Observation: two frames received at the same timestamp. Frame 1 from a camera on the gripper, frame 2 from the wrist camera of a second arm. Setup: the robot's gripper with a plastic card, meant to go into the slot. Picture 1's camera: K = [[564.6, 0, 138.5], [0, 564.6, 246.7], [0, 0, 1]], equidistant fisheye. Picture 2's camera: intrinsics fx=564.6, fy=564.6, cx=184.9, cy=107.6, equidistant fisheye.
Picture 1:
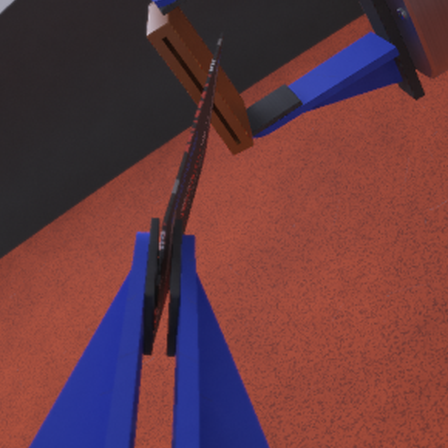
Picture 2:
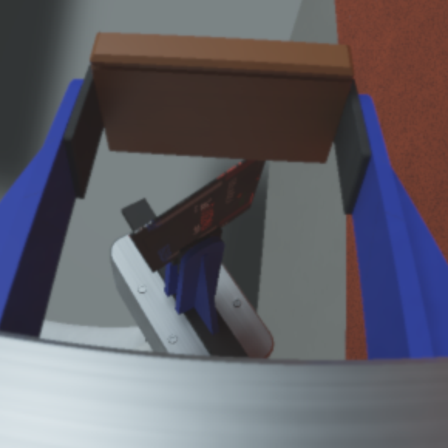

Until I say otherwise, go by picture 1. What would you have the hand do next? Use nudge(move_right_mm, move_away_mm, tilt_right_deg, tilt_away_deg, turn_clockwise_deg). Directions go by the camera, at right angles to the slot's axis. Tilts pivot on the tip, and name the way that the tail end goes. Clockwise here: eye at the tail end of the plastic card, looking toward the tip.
nudge(-3.0, 6.2, 14, -6, -39)
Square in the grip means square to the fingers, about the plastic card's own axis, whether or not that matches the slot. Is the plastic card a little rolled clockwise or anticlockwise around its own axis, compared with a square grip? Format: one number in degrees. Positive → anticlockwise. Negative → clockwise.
-2
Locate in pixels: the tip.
(212, 98)
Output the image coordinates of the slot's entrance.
(204, 93)
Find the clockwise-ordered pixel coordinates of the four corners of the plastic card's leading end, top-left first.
(220, 35), (223, 36), (205, 152), (203, 152)
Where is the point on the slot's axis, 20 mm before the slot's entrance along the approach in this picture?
(207, 118)
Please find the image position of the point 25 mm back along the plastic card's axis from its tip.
(200, 141)
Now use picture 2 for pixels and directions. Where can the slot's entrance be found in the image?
(218, 144)
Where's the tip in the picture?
(201, 188)
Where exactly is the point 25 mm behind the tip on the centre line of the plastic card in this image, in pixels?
(201, 208)
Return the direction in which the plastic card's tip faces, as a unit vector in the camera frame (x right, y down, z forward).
[-0.03, -0.41, -0.91]
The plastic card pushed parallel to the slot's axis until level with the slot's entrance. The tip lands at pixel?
(202, 158)
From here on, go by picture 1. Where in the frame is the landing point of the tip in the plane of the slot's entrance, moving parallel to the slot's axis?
(209, 77)
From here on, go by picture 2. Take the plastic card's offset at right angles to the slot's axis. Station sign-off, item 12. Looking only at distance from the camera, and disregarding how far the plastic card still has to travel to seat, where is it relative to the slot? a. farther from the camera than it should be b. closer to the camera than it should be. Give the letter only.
b
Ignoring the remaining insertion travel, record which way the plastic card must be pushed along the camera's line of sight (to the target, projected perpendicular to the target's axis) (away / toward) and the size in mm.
Away, 5 mm
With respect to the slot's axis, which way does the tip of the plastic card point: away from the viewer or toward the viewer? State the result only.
toward
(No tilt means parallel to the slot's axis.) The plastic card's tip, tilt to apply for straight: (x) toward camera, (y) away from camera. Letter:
y
